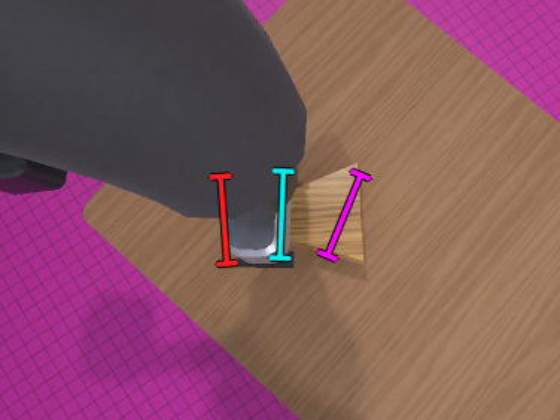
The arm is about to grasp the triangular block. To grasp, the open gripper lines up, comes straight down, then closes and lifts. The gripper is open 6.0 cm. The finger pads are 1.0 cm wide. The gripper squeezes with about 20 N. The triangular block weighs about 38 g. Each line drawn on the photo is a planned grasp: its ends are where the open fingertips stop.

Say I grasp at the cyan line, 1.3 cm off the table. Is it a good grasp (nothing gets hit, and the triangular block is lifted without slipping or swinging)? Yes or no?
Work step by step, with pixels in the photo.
Open fingertips: (279, 258) and (283, 171)
Way in: clear.
The fingers overlap it by 0.8 cm from their tips.
Width at the pads: 3.0 cm
Once gripped, the pads press on it about 20° from head-on.
Weight: about 38 g
Center of mass: (315, 217), 2.2 cm horizontally from the middle of where it's gripped
The pads can hold that.
Answer: Yes
